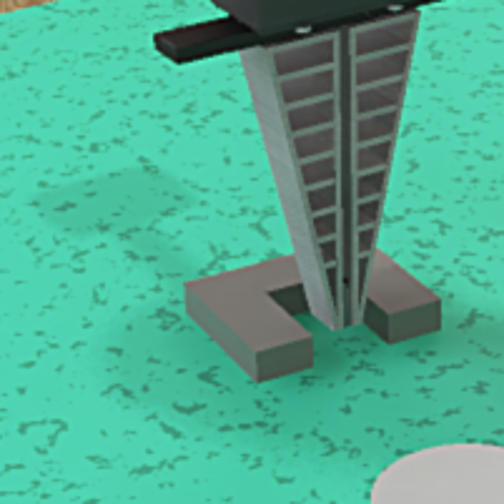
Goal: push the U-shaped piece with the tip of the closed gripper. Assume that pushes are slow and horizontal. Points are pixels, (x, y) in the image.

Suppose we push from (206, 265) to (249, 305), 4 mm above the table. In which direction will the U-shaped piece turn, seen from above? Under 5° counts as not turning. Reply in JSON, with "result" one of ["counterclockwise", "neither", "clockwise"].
{"result": "counterclockwise"}
